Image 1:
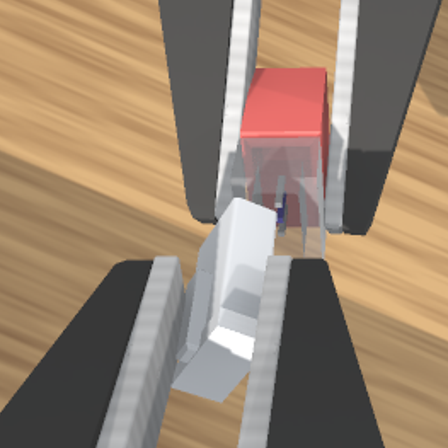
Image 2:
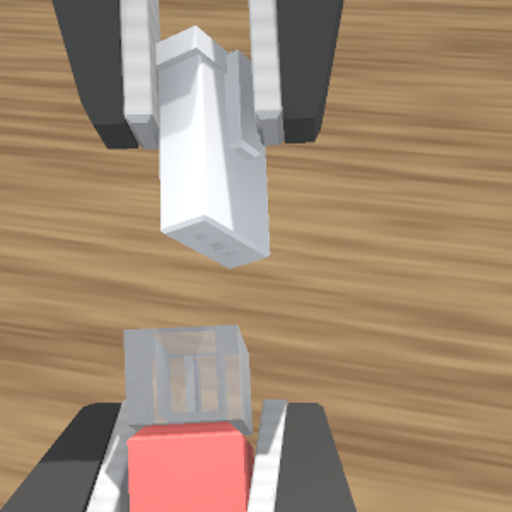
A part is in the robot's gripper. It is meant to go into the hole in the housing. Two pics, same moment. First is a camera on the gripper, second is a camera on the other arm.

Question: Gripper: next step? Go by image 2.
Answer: Tilt the part's rear end 8 degrees nearer to the camera, pivoting on its tip. Twist it 32 degrees anticlockwise, as seen from its rear end. Move the part 2 mm to the left and 6 mm further from the camera. Then guide it straight in.
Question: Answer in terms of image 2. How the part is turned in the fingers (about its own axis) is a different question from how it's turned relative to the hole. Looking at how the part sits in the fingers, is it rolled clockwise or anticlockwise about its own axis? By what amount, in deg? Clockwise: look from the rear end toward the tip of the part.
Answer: clockwise, 32 degrees
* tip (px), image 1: (237, 230)
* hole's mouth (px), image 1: (278, 228)
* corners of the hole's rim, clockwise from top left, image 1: (251, 193), (298, 193), (304, 262), (259, 262)
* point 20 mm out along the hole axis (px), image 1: (260, 365)
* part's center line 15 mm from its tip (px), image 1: (221, 355)
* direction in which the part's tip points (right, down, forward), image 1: [0.00, -0.75, 0.66]
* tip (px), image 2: (217, 246)
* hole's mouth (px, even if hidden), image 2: (191, 343)
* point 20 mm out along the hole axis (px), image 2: (182, 116)
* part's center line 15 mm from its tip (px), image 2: (212, 81)
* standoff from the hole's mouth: 7 mm
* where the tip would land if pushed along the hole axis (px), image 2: (221, 328)
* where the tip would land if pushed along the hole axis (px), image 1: (245, 189)
